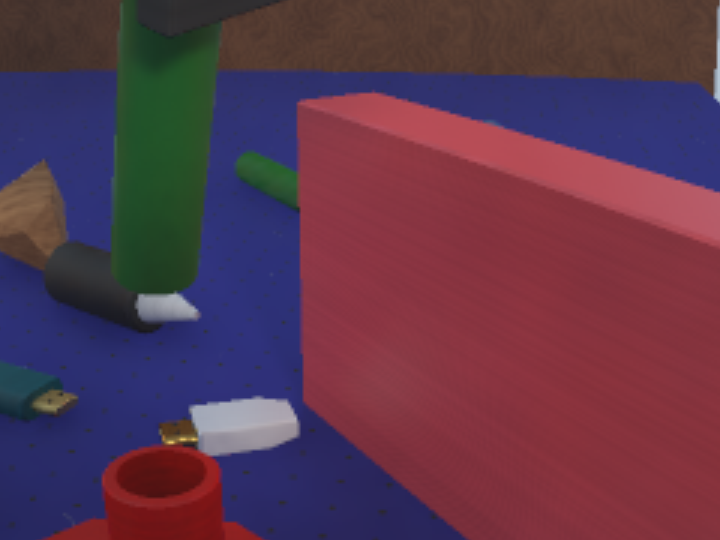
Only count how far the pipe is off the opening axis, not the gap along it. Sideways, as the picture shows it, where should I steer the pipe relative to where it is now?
Further left

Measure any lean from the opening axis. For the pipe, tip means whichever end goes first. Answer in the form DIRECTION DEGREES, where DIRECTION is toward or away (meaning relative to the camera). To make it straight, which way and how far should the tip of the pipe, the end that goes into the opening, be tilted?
toward 18.4

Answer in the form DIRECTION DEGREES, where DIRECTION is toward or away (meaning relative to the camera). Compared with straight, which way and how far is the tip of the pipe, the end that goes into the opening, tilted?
away 18.4

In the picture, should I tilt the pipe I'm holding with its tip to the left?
No

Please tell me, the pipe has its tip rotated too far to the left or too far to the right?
Too far to the left.

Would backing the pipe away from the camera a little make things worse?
Yes

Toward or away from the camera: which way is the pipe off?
Away from the camera

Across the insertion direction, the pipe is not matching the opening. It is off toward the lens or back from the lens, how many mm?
Back from the lens, 7.8 mm.
